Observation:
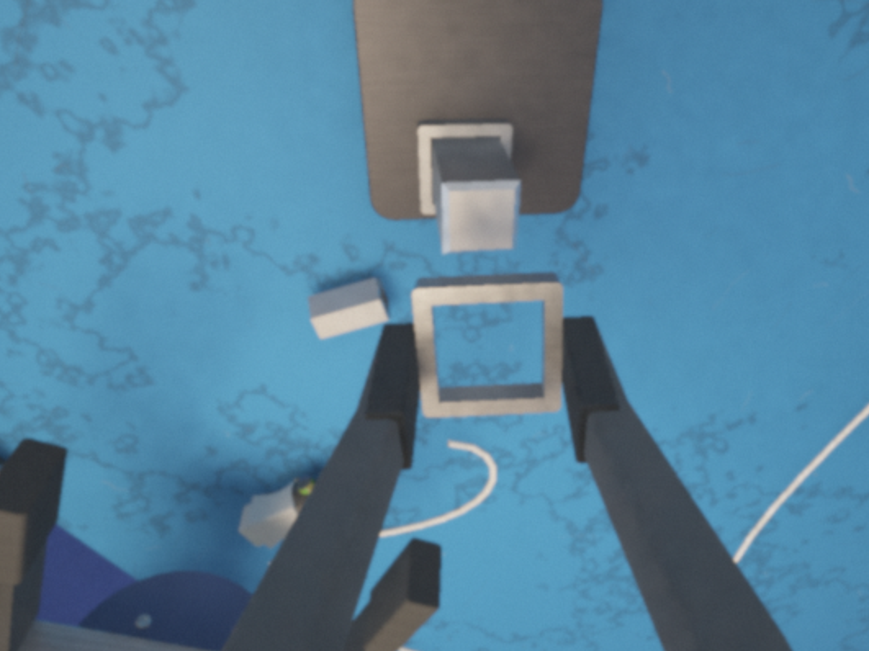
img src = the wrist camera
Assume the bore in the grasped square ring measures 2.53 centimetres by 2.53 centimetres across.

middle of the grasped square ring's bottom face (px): (488, 339)
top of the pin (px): (481, 220)
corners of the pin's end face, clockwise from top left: (449, 191), (515, 189), (511, 248), (449, 251)
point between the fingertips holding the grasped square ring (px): (489, 346)
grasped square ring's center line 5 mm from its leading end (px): (489, 348)
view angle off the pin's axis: 27 degrees
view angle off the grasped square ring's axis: 26 degrees
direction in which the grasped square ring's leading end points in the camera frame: [-0.02, -0.41, 0.91]
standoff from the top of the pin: 54 mm
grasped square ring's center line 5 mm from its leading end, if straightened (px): (492, 351)
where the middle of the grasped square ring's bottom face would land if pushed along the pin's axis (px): (463, 237)
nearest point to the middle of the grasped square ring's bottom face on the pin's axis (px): (513, 319)
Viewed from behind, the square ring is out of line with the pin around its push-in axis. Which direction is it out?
Counterclockwise
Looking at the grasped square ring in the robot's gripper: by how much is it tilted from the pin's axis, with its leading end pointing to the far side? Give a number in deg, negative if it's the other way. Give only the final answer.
12
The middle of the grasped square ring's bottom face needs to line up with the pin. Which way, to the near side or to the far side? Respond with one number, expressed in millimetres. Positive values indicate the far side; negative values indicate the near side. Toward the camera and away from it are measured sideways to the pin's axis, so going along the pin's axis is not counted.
-4
